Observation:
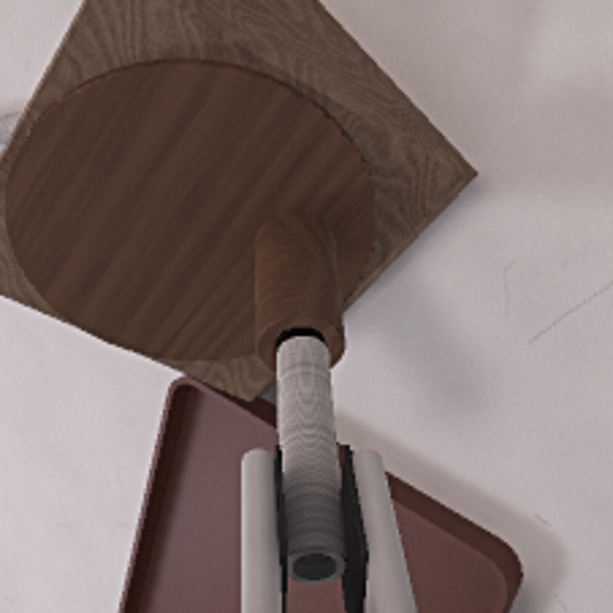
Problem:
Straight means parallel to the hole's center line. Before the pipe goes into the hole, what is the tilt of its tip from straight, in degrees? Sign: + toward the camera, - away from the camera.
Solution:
-3°
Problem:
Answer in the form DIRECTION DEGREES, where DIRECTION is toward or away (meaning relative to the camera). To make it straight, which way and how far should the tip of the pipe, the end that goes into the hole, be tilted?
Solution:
toward 3
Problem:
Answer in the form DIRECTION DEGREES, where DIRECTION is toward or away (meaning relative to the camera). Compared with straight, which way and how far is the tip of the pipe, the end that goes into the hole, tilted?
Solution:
away 3
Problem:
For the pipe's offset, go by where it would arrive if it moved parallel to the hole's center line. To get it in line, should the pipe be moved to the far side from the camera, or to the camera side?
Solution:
To the far side from the camera, 31.8 mm.
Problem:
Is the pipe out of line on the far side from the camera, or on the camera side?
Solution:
On the camera side, 31.8 mm.
